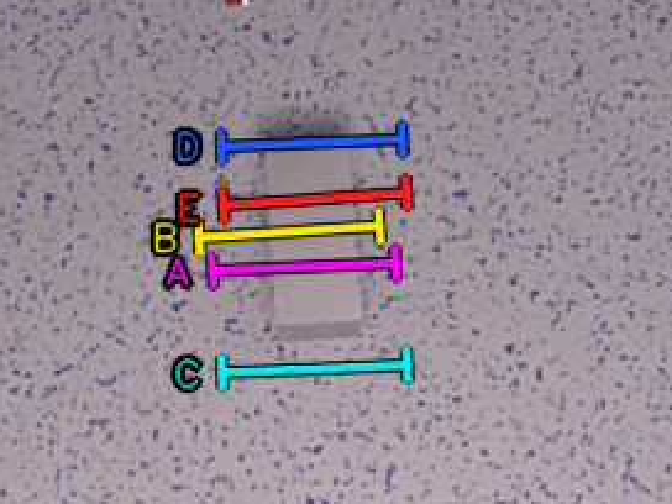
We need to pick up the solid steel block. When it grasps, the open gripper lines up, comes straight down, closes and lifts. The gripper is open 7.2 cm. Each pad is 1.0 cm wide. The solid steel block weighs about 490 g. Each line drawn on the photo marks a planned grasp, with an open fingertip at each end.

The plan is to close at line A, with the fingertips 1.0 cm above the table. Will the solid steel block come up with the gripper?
Yes.
